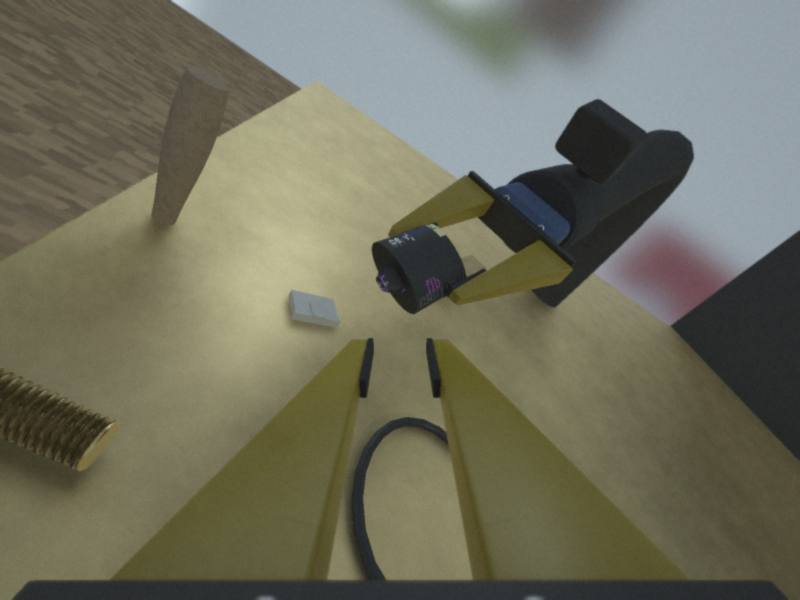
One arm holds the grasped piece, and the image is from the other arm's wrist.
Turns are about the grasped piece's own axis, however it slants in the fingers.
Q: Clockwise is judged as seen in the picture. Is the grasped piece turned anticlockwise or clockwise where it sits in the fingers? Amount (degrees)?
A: Clockwise, 17.4 degrees
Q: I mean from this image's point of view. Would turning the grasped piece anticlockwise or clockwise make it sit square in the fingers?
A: Anticlockwise
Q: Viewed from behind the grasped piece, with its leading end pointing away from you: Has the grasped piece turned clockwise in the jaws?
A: No
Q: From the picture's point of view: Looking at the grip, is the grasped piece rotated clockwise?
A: Yes
